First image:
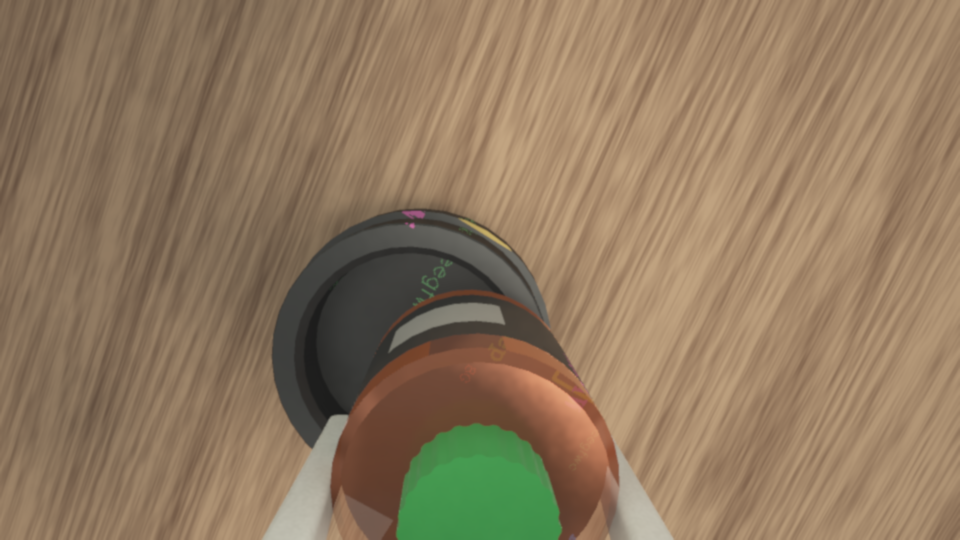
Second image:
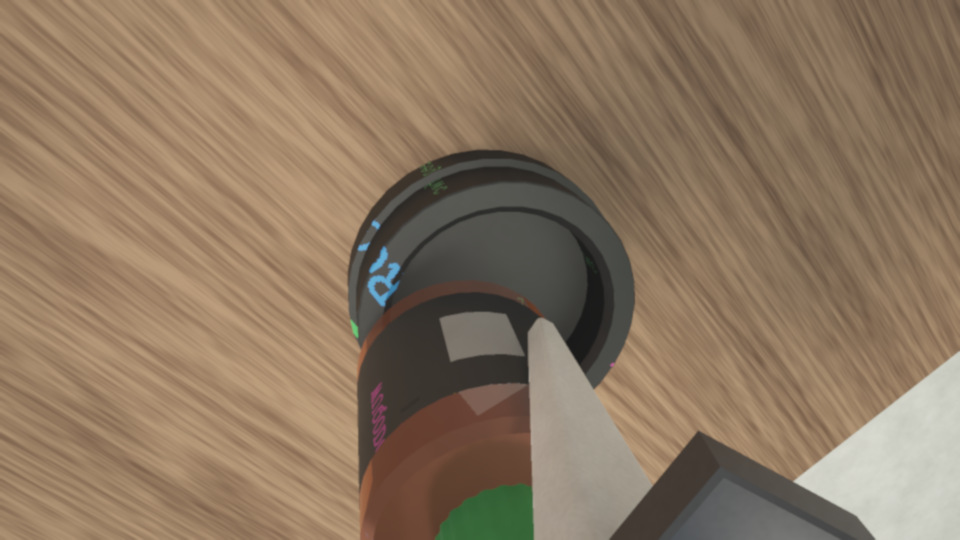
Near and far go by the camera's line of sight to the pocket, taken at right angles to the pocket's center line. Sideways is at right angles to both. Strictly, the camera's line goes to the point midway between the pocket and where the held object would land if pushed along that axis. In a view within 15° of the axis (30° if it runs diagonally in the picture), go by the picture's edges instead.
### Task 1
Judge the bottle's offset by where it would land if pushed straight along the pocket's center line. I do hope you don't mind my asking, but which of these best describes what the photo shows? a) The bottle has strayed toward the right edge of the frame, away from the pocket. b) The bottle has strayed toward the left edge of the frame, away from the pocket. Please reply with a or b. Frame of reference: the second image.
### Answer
b

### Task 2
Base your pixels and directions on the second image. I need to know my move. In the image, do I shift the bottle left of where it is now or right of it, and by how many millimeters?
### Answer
Right of it, 15.2 mm

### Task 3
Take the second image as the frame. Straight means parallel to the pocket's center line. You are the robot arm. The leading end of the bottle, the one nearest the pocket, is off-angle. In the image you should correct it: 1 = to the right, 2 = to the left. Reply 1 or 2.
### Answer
2

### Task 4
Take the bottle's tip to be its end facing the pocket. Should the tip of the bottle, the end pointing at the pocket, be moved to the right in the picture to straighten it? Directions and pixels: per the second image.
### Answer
No

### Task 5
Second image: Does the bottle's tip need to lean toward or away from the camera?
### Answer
It needs to lean away from the camera.

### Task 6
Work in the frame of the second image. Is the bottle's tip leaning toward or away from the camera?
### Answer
It's leaning toward the camera.

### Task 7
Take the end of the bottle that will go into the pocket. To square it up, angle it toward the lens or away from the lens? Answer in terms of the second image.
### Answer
Away from the lens

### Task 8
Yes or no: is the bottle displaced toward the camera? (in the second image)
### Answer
No

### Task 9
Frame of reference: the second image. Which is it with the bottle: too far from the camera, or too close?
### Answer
Too far from the camera, 6.5 mm.
